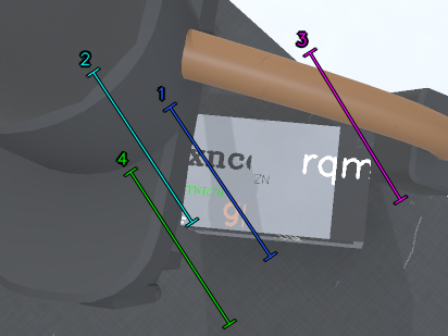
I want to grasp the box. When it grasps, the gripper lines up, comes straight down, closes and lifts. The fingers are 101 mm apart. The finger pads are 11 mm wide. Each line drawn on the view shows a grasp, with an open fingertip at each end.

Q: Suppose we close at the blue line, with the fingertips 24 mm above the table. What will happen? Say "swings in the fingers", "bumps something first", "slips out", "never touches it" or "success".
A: slips out
